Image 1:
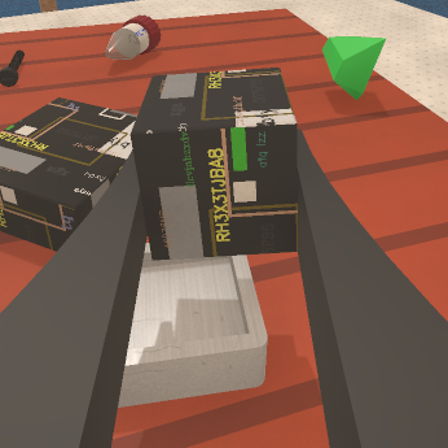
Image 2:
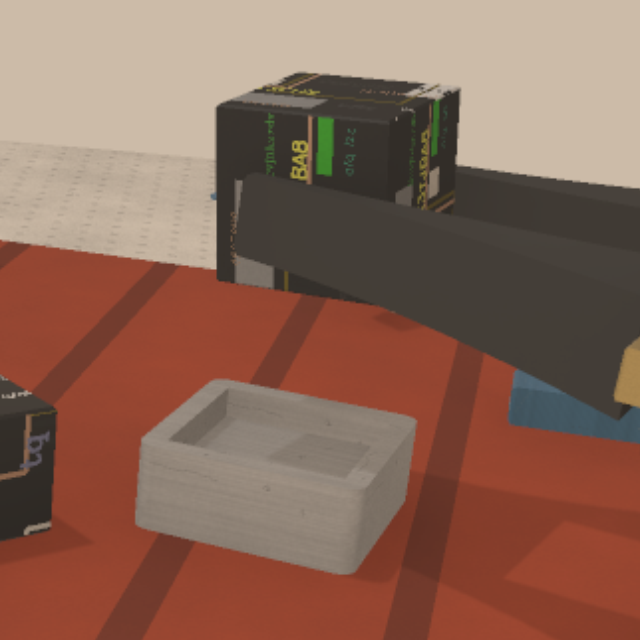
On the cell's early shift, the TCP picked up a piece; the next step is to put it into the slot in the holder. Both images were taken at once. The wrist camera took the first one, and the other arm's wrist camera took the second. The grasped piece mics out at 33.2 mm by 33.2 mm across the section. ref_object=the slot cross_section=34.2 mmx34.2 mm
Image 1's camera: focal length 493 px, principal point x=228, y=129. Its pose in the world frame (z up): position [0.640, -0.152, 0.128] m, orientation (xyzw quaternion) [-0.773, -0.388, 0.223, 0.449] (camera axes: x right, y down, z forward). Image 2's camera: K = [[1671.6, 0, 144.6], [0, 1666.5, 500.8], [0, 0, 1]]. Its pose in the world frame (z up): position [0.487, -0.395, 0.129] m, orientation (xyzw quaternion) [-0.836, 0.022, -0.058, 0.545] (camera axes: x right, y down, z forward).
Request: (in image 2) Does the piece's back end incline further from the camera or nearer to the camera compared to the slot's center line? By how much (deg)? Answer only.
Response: 2 deg nearer

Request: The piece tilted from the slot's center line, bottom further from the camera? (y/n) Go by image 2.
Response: yes

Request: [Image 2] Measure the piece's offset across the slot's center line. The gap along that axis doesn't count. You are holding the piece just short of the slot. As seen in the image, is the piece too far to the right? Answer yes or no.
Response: Yes

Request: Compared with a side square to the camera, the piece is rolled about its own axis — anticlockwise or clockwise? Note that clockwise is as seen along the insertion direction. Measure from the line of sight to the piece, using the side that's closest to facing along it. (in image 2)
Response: clockwise

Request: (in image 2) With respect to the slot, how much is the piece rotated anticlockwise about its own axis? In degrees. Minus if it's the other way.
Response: -8

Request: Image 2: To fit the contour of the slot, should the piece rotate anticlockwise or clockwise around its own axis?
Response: anticlockwise

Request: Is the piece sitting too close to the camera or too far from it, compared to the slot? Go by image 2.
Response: Too far

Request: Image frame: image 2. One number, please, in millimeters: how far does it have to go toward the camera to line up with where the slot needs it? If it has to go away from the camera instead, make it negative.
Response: +11.4 mm

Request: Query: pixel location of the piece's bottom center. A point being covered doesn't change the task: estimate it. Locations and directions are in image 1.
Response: x=224, y=214

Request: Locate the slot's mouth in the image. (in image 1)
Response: x=180, y=290

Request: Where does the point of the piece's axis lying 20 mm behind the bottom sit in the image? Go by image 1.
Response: x=218, y=145

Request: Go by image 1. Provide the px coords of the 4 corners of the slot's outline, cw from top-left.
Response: x=121, y=255, x=229, y=243, x=249, y=333, x=117, y=350

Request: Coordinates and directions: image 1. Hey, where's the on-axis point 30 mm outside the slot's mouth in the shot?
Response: x=174, y=208

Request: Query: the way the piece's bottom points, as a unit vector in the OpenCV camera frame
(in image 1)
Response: [0.07, 0.90, 0.44]

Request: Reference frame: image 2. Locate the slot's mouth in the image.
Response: x=283, y=430

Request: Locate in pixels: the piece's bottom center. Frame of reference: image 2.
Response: x=335, y=269

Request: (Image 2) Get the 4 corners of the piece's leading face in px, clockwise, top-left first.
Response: x=219, y=281, x=295, y=237, x=447, y=258, x=380, y=306

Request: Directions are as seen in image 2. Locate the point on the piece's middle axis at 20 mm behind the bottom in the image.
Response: x=338, y=165

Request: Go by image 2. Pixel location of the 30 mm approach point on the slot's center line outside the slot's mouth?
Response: x=300, y=278

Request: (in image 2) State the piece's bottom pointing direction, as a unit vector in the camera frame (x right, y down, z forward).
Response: [0.02, 0.90, 0.43]

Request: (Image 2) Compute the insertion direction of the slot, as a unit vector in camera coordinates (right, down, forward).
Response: [-0.07, 0.91, 0.40]

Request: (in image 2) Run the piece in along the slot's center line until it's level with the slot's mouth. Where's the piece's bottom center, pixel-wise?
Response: x=317, y=413

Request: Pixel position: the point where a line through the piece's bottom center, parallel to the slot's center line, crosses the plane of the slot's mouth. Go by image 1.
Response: x=224, y=293
